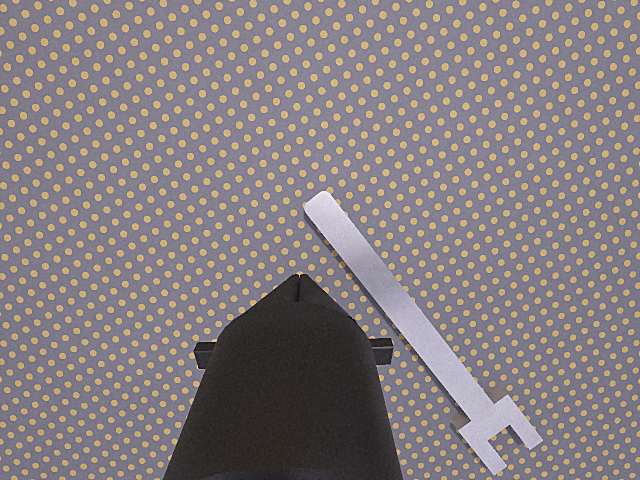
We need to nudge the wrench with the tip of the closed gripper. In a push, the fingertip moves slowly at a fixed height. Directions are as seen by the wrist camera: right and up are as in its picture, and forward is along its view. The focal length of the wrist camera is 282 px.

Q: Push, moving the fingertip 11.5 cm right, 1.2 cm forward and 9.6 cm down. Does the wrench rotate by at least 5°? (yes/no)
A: no
